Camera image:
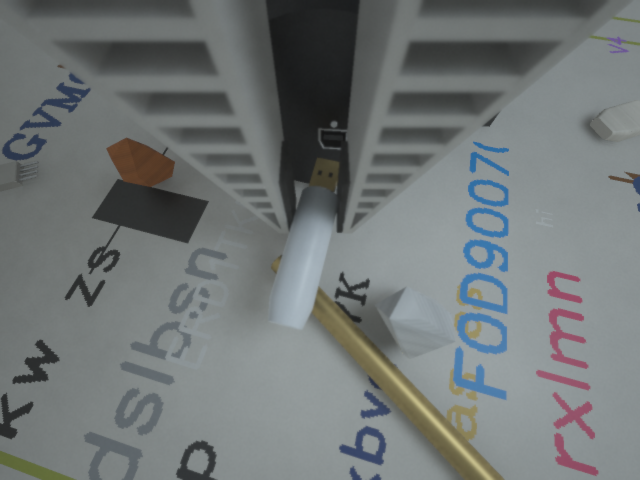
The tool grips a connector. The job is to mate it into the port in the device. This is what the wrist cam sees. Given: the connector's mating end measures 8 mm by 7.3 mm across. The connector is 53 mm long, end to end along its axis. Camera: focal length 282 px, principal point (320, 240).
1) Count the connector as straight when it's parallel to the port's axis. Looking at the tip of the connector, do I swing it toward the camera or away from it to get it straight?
Away
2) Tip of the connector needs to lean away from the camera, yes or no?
Yes
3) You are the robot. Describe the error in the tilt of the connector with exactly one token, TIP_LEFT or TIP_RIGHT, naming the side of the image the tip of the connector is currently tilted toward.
TIP_RIGHT
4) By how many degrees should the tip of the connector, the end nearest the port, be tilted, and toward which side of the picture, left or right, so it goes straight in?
9° to the left
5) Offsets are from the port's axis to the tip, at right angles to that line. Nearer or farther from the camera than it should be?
farther
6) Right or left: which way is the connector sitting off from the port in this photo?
left
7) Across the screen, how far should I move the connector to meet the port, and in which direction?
0.7 mm to the right
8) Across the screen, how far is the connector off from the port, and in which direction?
0.7 mm to the left
